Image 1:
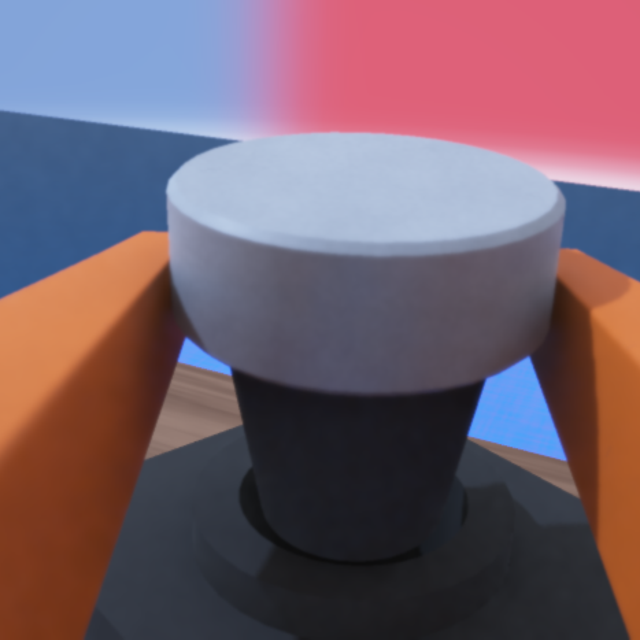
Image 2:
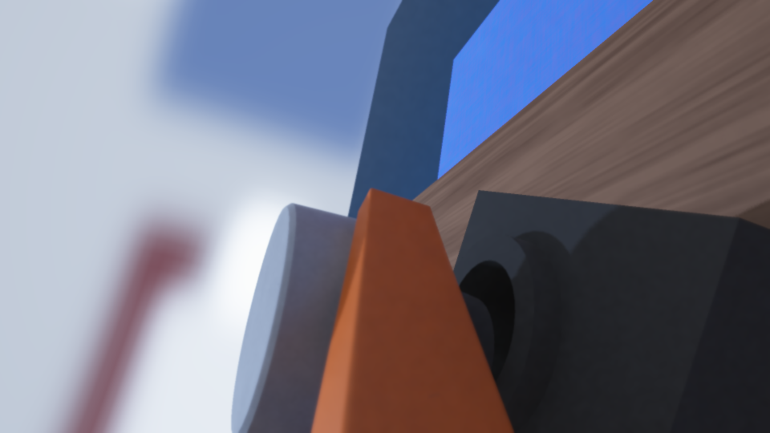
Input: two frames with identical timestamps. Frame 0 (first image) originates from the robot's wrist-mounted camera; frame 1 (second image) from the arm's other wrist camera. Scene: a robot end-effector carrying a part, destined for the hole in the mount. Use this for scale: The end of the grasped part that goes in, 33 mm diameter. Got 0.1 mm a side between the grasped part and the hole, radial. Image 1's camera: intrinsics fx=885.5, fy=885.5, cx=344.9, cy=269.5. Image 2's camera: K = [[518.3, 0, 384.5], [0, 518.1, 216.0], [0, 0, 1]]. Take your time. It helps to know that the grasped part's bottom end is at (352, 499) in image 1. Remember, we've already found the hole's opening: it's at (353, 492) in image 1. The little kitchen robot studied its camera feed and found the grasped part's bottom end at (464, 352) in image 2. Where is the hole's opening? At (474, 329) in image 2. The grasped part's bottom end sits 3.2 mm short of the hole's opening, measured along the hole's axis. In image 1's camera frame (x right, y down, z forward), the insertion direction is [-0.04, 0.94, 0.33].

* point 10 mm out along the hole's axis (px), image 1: (357, 431)
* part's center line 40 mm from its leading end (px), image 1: (364, 224)
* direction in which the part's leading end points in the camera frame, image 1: [-0.03, 0.93, 0.38]
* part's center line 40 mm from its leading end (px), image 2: (288, 320)
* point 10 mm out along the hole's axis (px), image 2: (435, 319)
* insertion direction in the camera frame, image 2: [0.92, 0.28, 0.26]
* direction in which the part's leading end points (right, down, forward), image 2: [0.93, 0.24, 0.29]
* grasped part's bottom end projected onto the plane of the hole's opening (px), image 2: (476, 355)
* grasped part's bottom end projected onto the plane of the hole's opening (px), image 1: (351, 519)

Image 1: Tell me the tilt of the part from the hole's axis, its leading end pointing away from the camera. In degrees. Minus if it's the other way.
3

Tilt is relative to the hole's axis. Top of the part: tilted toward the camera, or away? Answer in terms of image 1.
Toward

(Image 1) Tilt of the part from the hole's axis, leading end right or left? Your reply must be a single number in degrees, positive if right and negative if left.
0

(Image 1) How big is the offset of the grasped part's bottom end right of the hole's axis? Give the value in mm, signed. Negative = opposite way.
0

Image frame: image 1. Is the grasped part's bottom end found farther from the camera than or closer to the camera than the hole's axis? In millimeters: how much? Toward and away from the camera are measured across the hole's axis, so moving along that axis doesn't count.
closer, 7 mm

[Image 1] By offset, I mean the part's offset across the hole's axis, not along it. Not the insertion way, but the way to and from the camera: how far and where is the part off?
7 mm too close to the camera

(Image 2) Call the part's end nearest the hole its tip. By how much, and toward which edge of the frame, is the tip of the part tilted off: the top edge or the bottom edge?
3° toward the top edge

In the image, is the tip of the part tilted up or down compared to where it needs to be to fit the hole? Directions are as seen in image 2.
up
